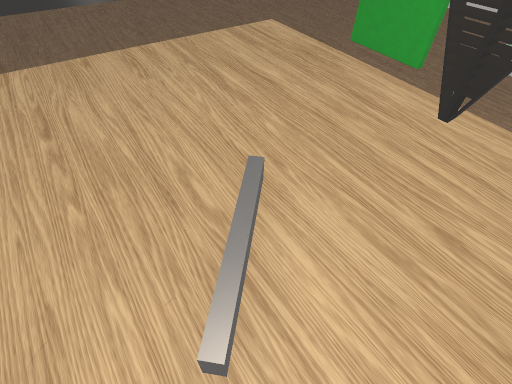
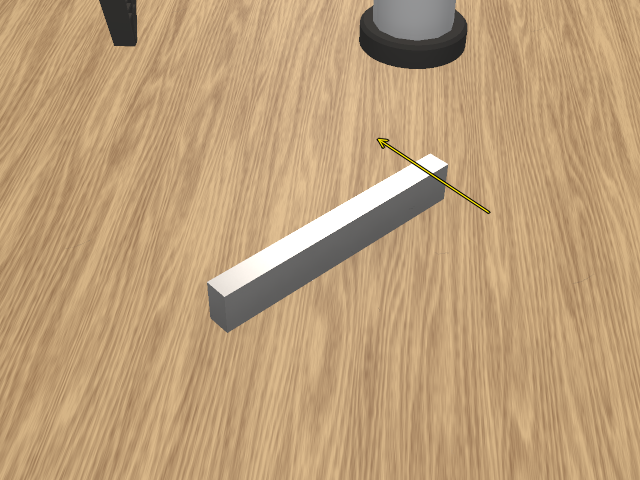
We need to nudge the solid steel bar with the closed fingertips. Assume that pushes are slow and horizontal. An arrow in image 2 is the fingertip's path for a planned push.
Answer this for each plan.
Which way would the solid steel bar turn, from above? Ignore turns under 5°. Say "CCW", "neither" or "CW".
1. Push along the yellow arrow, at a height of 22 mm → CCW
